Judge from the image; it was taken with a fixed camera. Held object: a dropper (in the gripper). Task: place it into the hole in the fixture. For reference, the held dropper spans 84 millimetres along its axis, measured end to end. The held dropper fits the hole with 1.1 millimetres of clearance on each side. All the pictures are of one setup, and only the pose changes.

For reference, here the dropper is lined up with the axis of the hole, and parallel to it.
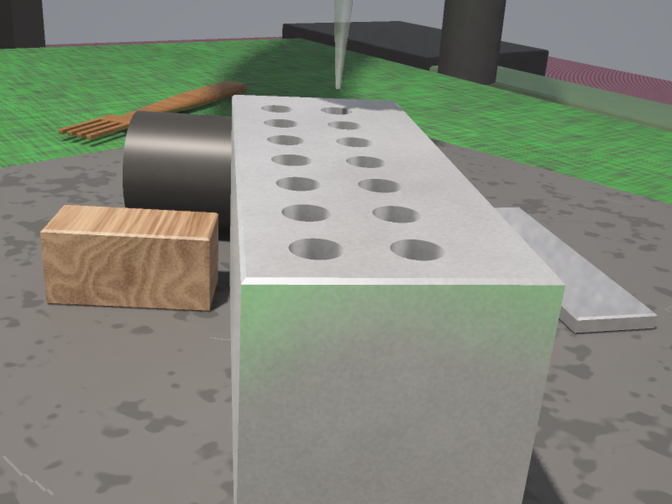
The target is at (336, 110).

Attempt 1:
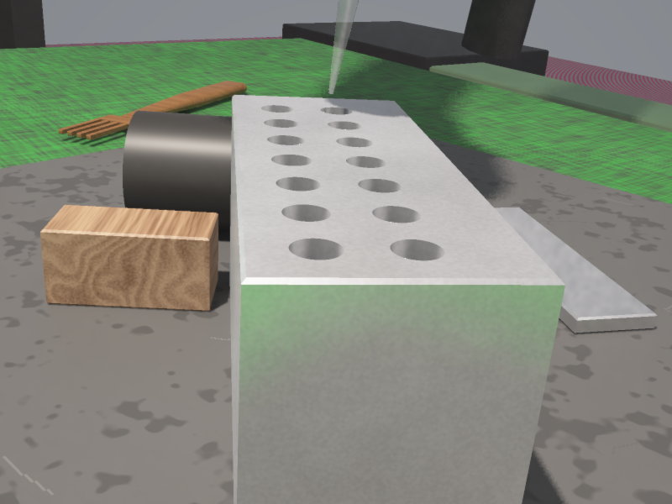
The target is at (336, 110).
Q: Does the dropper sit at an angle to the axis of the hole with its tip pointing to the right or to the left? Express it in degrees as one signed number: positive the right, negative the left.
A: -7

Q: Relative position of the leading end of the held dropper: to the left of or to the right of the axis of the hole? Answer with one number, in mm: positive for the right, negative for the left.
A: -1.7

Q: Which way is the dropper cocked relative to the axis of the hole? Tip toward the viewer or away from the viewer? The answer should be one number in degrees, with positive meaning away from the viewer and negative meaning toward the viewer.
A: 5

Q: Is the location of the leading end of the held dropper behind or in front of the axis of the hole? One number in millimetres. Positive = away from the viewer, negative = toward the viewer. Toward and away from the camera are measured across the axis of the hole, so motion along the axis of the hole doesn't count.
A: -1.7
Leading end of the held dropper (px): (330, 93)

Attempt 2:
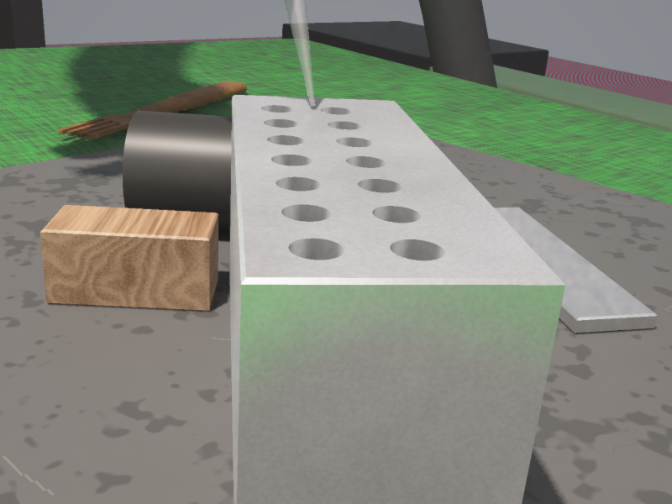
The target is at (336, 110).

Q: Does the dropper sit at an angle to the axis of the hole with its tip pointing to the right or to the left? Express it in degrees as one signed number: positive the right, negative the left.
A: 13

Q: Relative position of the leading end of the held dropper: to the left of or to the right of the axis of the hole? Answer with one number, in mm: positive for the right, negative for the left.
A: -6.1

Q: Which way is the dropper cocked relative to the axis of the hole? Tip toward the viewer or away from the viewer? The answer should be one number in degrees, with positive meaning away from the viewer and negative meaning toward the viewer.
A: -15

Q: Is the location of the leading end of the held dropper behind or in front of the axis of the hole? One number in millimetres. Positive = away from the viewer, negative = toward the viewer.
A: -0.3
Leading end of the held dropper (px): (313, 105)

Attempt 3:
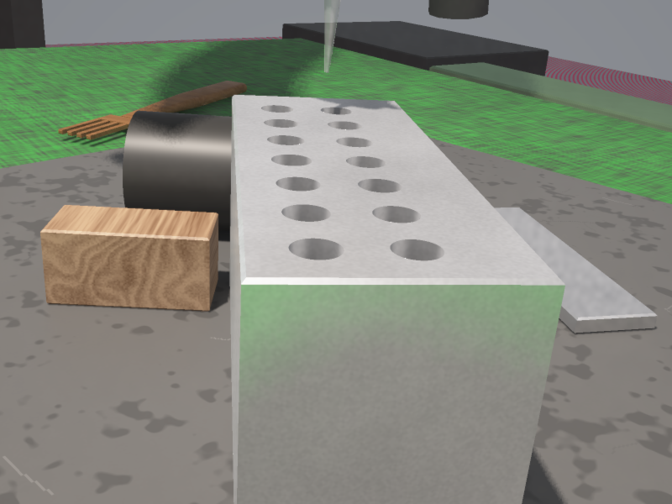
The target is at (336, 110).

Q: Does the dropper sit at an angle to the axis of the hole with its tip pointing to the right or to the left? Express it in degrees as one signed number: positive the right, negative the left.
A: -1

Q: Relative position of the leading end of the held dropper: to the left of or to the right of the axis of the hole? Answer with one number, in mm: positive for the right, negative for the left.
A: -3.1

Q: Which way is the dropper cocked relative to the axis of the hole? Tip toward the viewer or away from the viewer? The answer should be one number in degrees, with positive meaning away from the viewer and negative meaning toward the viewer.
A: -2

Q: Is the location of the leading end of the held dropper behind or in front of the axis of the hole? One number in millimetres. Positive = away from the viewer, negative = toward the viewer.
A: -0.9
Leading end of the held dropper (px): (326, 72)

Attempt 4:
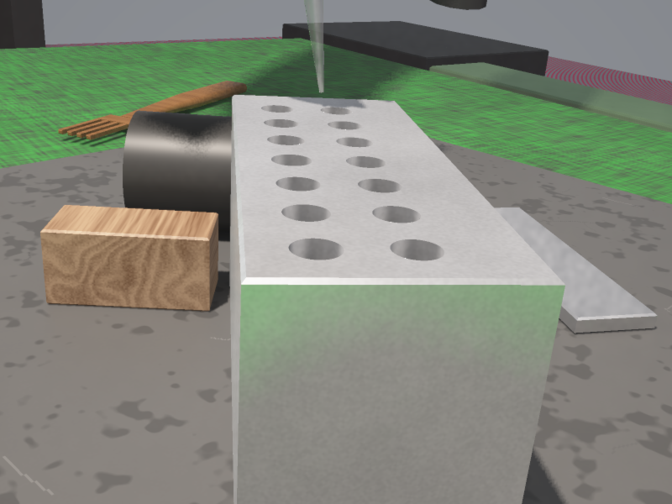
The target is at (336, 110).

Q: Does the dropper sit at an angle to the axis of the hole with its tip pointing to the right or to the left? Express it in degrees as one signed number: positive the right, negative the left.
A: 8

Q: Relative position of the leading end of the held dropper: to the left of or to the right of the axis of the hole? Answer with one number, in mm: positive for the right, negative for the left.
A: -4.1

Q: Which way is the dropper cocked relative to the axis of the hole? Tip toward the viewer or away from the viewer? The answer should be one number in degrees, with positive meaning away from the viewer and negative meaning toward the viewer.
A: 1

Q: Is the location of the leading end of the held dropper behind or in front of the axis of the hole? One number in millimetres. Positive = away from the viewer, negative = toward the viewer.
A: 3.4
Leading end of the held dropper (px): (321, 92)

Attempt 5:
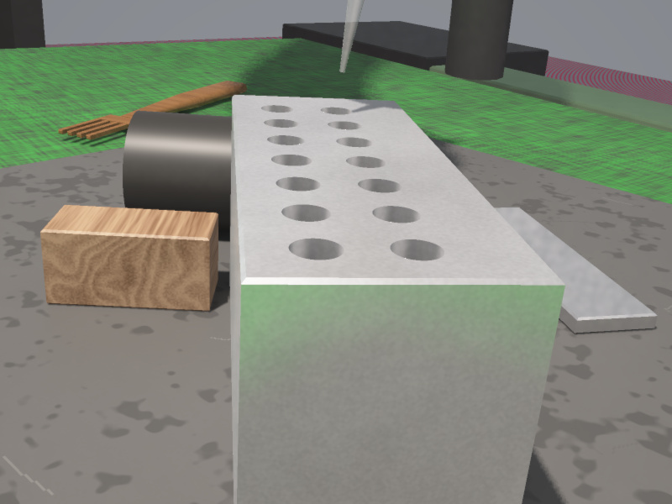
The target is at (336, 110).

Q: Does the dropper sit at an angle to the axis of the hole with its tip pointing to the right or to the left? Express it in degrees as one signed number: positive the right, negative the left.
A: -7

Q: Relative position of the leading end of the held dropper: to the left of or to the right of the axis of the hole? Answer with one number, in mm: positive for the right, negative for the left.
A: 0.8

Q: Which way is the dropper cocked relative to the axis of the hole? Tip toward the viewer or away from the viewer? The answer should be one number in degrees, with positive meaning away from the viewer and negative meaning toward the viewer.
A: -10

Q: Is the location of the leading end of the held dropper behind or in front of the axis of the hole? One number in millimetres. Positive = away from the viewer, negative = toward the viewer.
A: -4.8
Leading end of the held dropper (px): (342, 72)

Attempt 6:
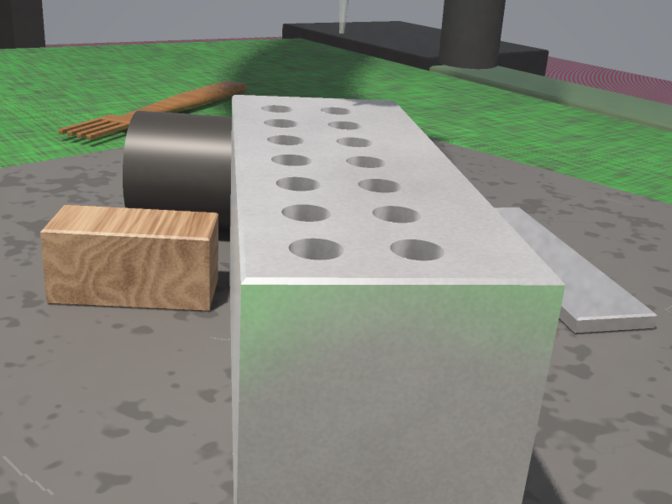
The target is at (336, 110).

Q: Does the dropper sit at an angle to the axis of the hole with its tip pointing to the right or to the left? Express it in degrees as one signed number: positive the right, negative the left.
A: 1

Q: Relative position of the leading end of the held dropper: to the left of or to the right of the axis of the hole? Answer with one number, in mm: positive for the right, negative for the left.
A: 0.1

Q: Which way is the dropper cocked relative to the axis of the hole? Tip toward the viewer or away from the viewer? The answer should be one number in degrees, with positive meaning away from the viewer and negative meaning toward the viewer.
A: 1

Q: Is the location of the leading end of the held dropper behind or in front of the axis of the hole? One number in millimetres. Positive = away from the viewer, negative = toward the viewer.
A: 1.3
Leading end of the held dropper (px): (341, 33)

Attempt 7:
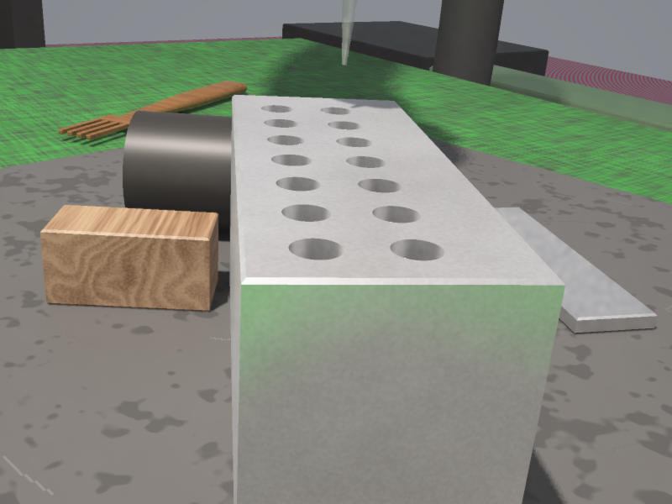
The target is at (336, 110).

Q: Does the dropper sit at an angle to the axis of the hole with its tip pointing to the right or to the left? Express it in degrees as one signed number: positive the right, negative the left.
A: -1

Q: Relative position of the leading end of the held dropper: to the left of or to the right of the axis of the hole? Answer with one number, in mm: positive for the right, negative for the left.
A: 1.2

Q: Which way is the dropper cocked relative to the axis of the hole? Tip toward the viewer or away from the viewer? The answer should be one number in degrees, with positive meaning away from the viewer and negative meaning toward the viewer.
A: -1

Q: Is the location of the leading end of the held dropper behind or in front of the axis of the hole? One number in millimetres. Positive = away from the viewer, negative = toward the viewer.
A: 1.0
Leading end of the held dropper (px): (344, 64)
